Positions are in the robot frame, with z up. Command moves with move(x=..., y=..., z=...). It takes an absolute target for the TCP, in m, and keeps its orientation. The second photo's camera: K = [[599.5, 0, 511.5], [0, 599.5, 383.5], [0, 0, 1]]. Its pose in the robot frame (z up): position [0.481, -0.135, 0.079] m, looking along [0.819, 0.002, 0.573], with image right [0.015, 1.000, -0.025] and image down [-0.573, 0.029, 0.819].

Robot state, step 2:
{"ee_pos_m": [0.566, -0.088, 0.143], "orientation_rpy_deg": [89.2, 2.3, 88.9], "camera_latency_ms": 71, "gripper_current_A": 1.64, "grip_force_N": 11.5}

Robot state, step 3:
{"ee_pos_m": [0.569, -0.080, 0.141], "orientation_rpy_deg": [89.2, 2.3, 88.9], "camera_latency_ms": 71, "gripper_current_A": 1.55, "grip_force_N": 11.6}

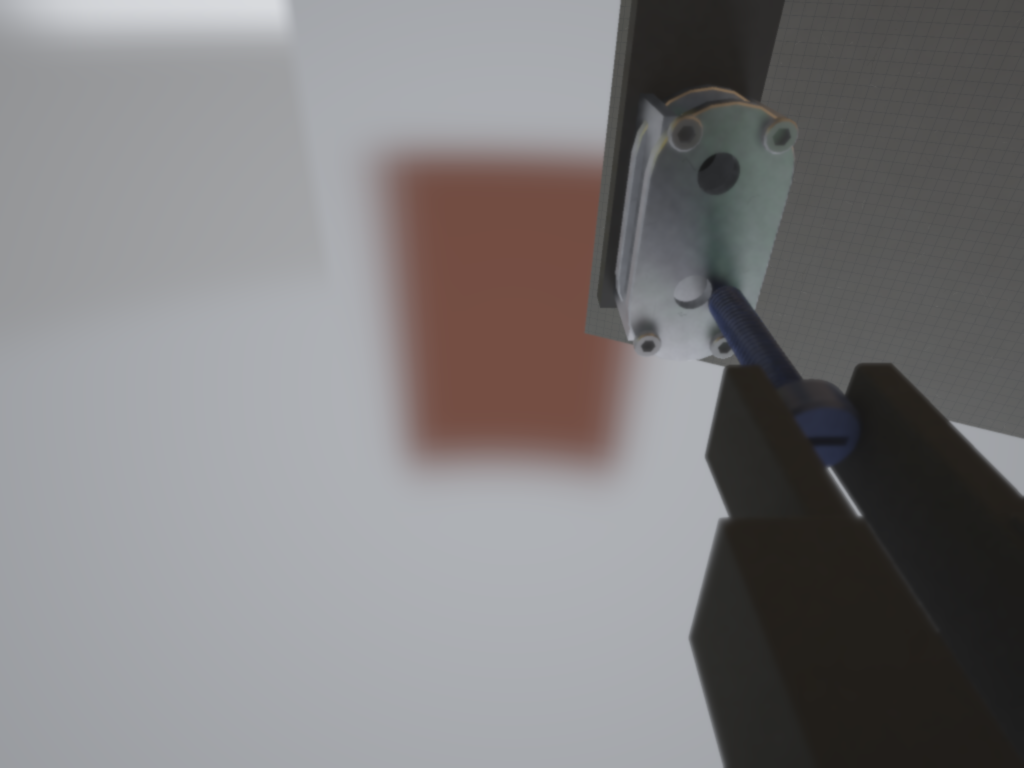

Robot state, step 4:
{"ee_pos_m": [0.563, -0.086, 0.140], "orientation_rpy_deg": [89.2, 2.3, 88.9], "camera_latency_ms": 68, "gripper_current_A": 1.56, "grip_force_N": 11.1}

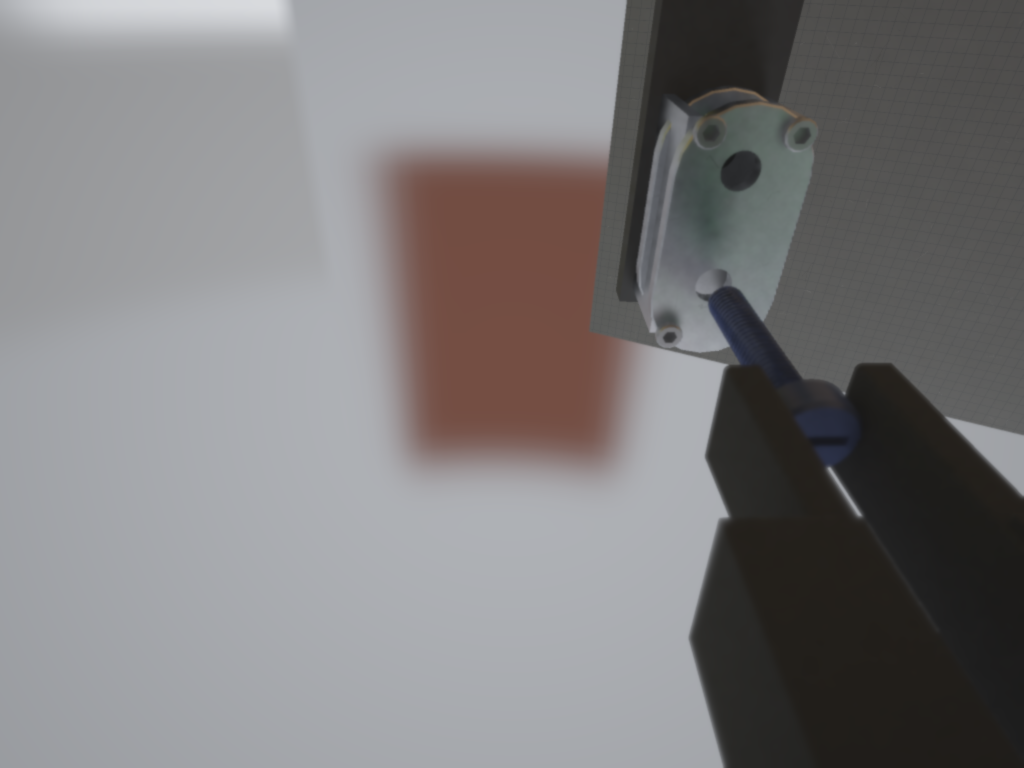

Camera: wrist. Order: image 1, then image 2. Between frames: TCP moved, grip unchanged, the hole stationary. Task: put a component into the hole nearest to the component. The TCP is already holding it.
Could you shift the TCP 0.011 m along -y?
move(x=0.563, y=-0.097, z=0.140)
